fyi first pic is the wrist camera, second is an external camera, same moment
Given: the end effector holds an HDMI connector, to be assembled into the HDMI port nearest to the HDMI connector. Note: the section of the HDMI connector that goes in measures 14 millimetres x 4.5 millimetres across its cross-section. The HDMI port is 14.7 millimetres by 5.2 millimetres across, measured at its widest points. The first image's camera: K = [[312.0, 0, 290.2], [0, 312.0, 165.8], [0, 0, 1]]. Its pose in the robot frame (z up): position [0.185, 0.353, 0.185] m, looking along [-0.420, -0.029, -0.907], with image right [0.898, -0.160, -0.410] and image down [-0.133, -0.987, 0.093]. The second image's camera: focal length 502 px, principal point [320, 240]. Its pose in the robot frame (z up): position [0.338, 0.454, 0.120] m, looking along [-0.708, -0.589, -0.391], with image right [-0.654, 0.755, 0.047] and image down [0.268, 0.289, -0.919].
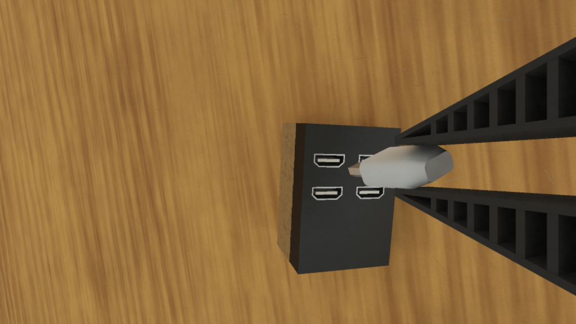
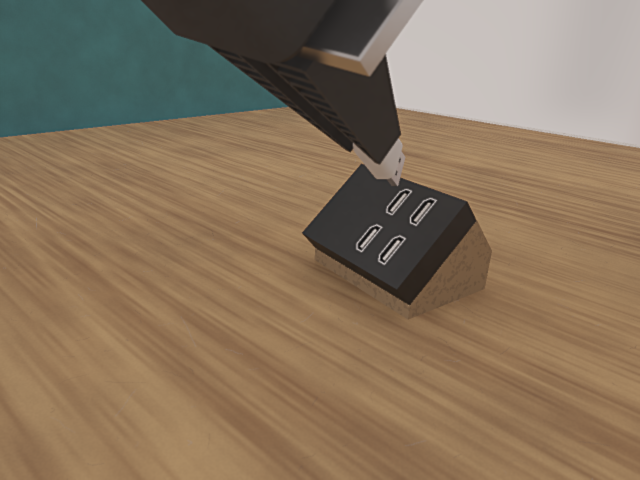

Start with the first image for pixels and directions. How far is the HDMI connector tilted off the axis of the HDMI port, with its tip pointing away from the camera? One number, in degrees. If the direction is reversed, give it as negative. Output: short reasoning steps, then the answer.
If it were straight, the HDMI connector would be seen about 31° from end-on
It's seen about 38° from end-on
Its tail end leans 38 - 31 = 7° farther from the camera, so its tip points closer to the camera
Answer: -7

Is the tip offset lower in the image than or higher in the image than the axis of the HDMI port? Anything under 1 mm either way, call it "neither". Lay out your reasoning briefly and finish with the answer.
Tip at [363, 166], HDMI port at [329, 160]
Gap along the axis ≈ 29.4 mm
Pushed straight in, it lands at [331, 158]
Its miss has a component of 3.0 px up in the image
Scale that way ≈ 2.11 px/mm
Offset = 3.0 / 2.11 = 1.4 mm
Answer: Higher

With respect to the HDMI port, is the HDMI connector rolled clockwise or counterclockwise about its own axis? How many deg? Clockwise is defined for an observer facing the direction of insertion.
23° counterclockwise

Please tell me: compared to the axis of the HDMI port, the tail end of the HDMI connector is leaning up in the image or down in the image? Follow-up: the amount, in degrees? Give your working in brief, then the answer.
Tip at [363, 166]
30 mm back along its center line: [426, 166]
If it were straight, that would be at [415, 179]
The difference has a component of 16.1 px up in the image
At about 3.4 px/mm, that's 16.1 / 3.4 = 4.7 mm
Its tail end leans asin(4.7 / 30) = 9° that way, so its tip points down in the image
Answer: 9° up
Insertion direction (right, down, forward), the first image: [-0.29, -0.13, 0.95]
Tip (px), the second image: [397, 171]
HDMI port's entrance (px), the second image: [421, 210]
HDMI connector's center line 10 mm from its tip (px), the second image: [387, 159]
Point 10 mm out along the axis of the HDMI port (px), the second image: [413, 197]
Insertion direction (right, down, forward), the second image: [0.50, 0.56, 0.66]
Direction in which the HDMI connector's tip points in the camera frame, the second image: [0.50, 0.41, 0.77]
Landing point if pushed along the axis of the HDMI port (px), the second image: [422, 213]
